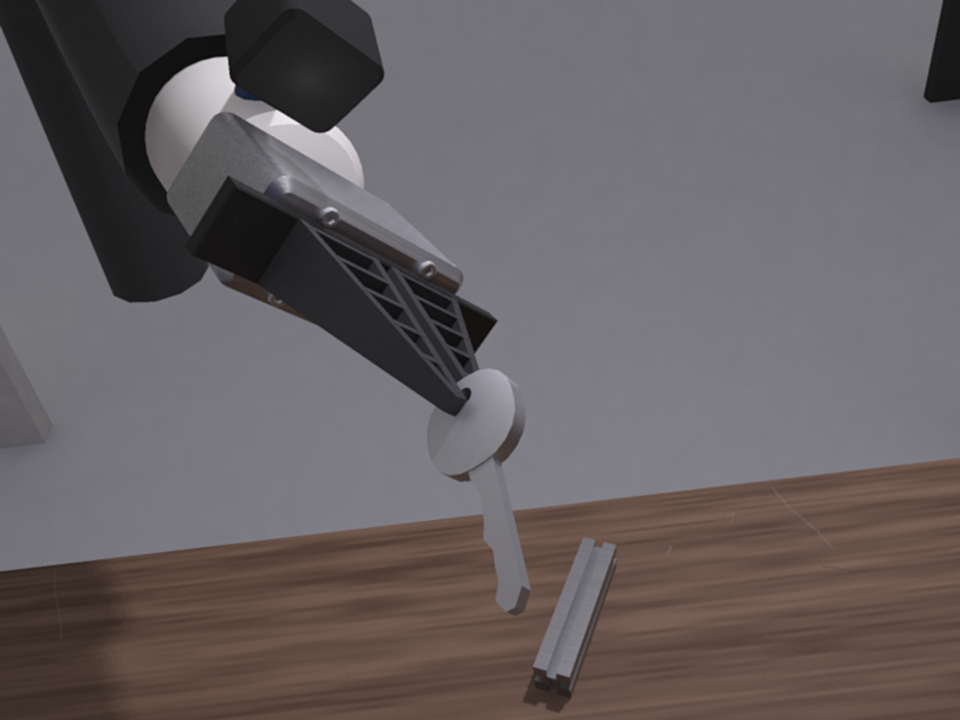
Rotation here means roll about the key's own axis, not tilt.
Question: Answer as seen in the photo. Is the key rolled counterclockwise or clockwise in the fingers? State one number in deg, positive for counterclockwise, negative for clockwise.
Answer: -5
